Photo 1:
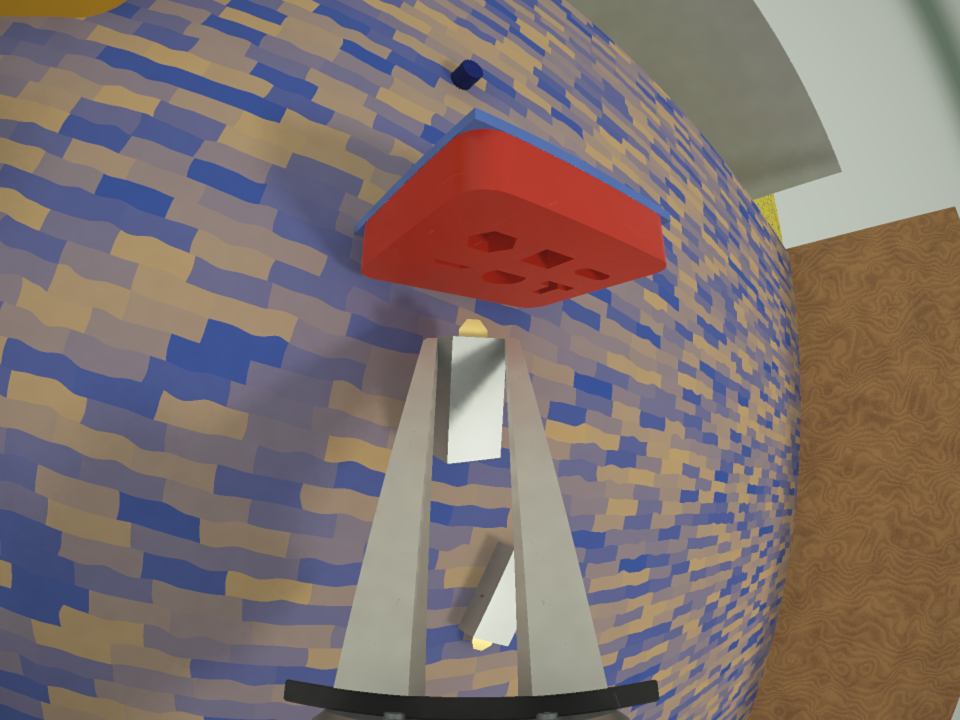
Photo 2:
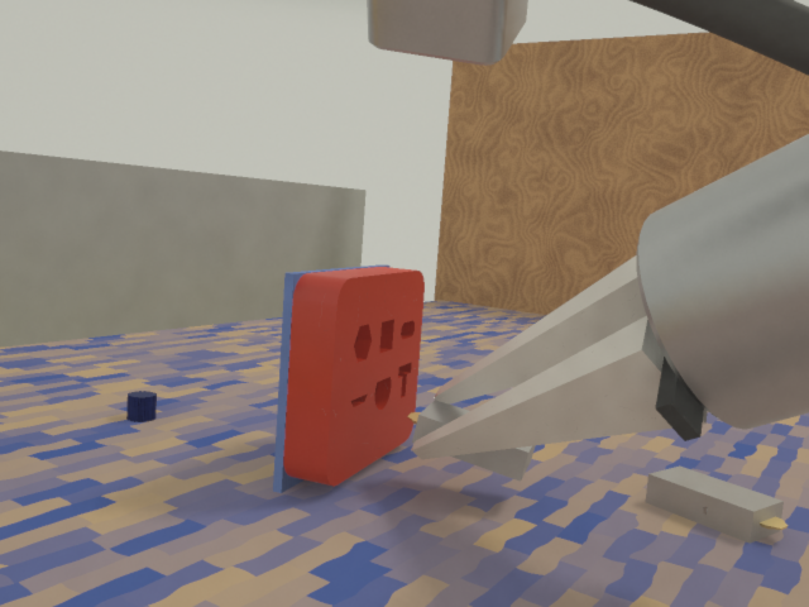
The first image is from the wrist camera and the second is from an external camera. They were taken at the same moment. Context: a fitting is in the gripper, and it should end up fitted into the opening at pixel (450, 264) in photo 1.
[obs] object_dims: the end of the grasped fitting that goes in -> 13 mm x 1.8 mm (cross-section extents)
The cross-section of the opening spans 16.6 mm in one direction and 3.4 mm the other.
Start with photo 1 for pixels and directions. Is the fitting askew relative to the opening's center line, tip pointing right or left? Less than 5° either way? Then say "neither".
neither

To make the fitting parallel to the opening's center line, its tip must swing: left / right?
left

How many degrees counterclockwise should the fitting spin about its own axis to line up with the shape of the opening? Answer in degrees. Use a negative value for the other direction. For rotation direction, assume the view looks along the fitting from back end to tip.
-3

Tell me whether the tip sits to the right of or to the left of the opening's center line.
right

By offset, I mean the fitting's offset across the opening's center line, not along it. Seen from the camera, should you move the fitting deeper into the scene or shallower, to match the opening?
Shallower

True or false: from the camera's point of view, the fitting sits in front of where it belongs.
False

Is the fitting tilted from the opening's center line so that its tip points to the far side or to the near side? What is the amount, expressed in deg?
11° to the near side

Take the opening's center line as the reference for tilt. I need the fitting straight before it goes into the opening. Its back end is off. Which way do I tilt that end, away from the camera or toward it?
Toward the camera.
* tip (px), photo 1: (473, 319)
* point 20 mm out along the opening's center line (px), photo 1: (449, 316)
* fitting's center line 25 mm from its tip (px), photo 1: (469, 382)
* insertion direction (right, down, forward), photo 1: [0.01, -0.99, 0.16]
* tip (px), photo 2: (409, 415)
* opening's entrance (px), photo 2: (359, 401)
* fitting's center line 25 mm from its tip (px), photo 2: (462, 433)
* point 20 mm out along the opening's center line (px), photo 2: (402, 408)
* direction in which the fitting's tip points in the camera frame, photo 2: [-0.92, -0.28, 0.28]
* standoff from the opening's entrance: 18 mm
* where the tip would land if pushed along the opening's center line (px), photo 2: (372, 408)
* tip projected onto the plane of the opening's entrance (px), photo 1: (473, 276)
